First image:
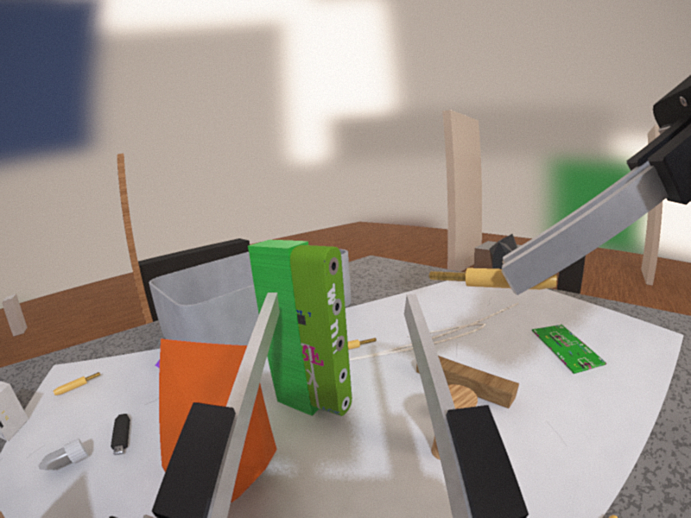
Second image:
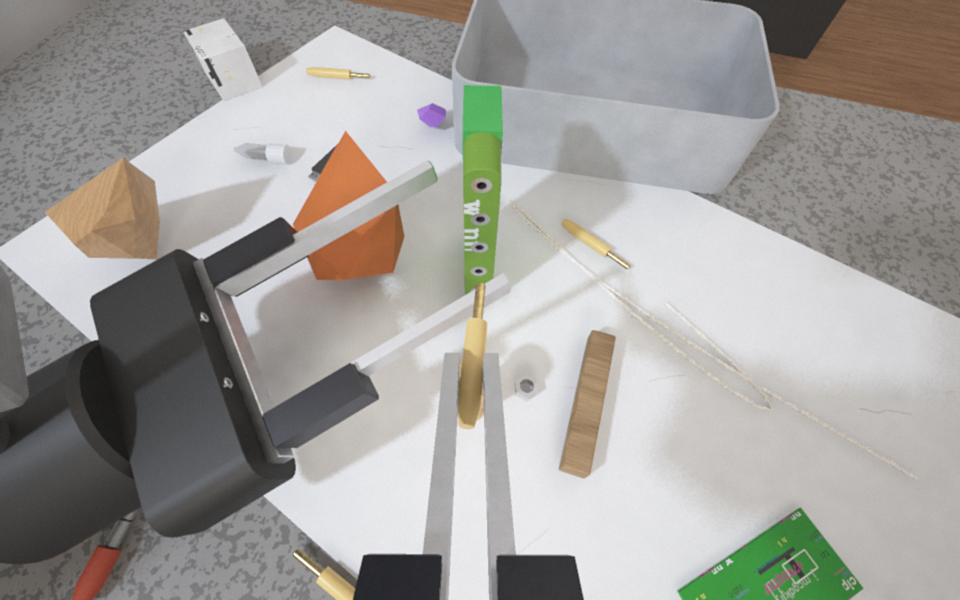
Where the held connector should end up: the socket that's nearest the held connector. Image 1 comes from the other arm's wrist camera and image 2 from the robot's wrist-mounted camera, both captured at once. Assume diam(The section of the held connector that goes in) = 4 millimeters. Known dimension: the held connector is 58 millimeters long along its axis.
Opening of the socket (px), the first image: (333, 266)
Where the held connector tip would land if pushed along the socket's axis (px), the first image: (333, 266)
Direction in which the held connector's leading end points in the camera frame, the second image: [0.09, -0.83, 0.55]
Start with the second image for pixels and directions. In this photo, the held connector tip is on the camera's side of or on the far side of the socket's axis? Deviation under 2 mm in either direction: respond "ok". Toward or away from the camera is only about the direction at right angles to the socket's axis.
ok
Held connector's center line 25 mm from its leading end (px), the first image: (482, 277)
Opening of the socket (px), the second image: (481, 185)
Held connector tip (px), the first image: (429, 275)
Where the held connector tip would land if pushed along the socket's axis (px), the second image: (481, 185)
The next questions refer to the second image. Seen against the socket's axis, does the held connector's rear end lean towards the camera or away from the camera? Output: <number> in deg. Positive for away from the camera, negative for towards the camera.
-4
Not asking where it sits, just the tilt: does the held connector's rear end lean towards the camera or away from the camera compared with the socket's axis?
Towards
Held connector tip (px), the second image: (480, 284)
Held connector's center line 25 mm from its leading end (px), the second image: (475, 339)
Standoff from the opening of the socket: 52.5 mm
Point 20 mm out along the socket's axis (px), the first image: (367, 269)
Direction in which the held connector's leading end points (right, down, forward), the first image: [-0.81, -0.02, 0.58]
